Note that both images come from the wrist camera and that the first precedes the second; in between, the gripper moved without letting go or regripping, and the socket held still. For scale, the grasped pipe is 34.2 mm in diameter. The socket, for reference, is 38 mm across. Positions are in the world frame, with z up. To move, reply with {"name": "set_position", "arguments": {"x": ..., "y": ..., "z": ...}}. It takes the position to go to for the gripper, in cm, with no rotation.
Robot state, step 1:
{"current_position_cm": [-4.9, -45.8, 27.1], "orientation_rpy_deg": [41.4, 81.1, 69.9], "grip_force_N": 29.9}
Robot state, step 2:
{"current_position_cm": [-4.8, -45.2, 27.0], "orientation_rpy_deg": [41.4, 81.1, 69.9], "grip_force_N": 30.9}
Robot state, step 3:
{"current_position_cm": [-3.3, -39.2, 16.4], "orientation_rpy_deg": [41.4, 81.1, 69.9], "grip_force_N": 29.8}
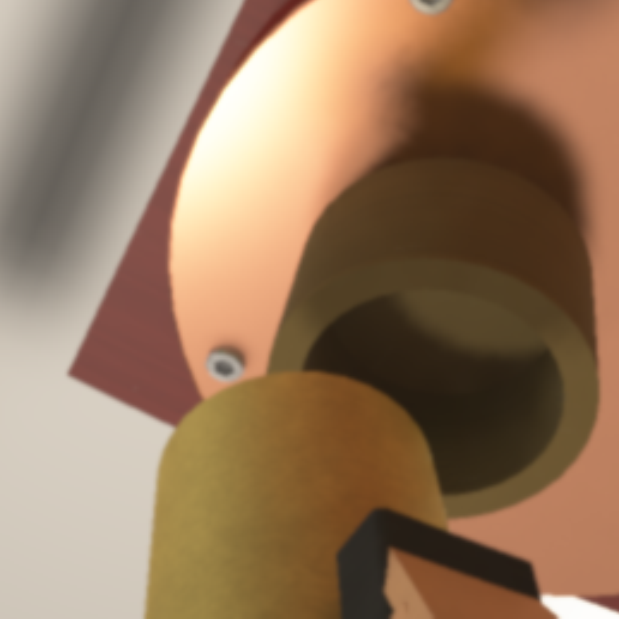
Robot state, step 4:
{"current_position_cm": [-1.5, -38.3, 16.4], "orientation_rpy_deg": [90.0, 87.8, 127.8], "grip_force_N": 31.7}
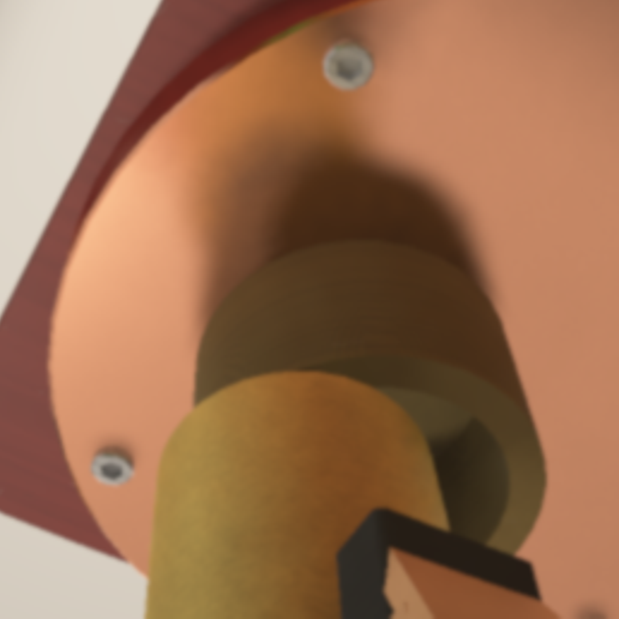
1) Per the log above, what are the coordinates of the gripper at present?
[-1.5, -38.3, 16.4]
